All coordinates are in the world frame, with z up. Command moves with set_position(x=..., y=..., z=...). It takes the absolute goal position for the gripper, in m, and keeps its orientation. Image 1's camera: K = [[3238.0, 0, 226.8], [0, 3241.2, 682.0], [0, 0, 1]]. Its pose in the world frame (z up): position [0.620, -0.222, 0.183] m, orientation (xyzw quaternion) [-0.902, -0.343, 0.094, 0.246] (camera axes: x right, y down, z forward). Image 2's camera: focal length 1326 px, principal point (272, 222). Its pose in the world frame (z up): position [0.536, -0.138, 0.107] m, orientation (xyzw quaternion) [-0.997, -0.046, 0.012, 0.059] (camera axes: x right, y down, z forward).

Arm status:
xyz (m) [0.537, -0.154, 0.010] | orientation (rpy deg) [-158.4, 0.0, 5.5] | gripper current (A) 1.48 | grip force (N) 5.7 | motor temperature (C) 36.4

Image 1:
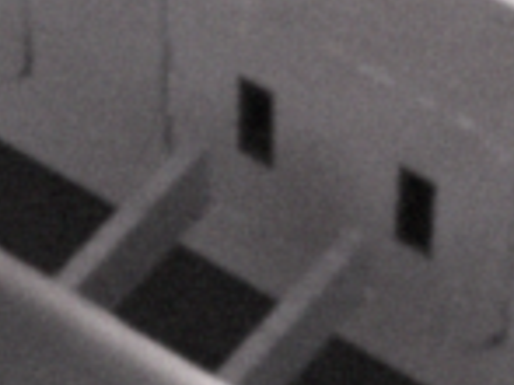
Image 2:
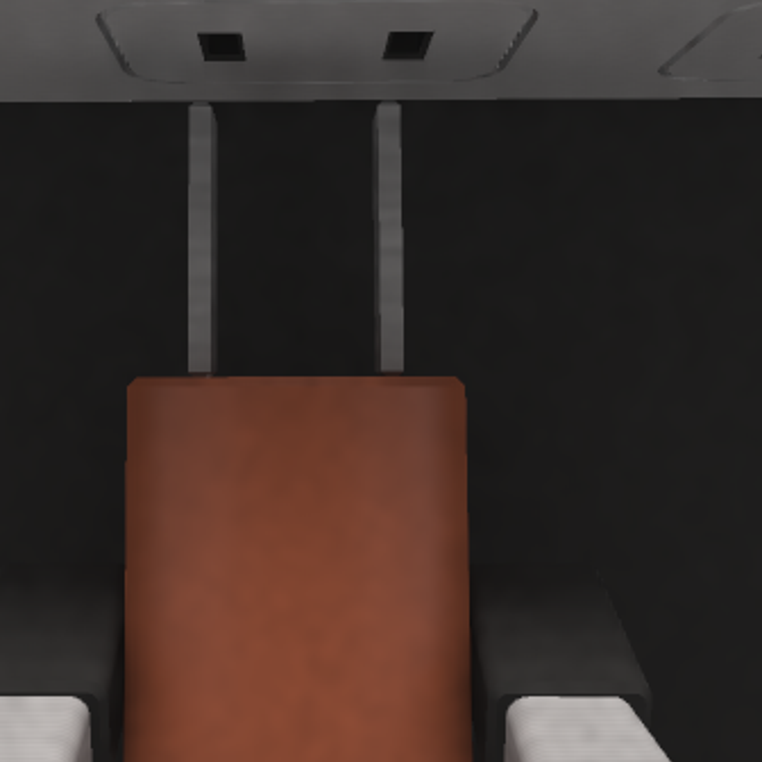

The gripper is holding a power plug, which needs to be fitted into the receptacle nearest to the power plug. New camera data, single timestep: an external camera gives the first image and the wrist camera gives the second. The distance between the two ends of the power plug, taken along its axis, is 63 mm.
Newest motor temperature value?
36.4 C
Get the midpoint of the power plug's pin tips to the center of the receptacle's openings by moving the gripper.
set_position(x=0.538, y=-0.150, z=0.012)
